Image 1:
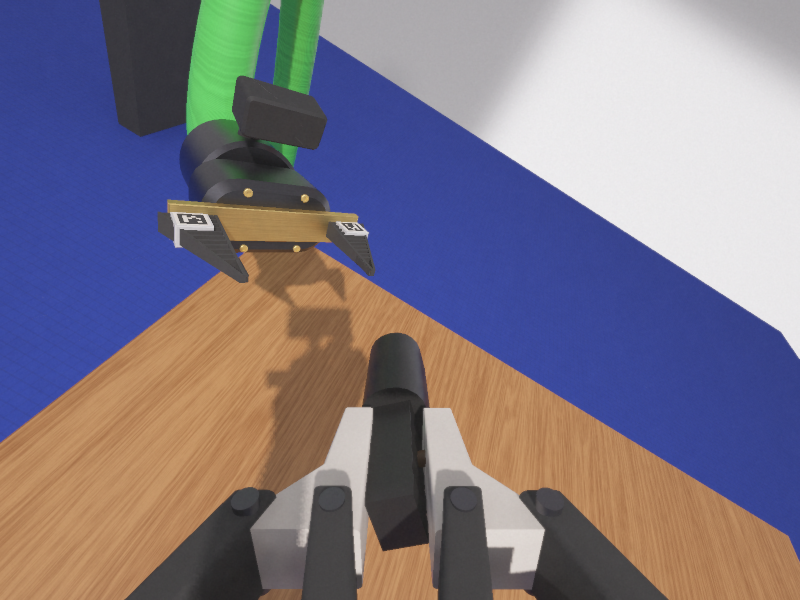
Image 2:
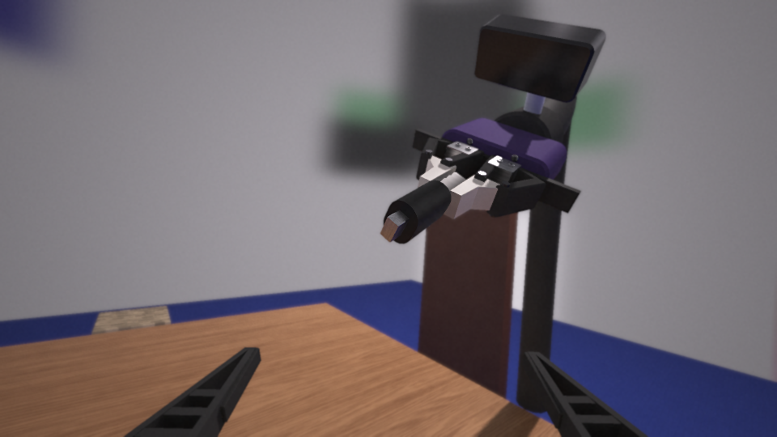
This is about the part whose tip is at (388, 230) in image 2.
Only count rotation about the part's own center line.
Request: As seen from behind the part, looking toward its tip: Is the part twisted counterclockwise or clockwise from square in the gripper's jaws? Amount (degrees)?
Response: Counterclockwise, 14.3 deg
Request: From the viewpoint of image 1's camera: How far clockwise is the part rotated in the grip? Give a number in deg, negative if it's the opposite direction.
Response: -14.3
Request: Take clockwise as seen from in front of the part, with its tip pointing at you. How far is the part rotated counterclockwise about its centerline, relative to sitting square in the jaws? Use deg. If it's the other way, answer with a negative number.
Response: -14.3
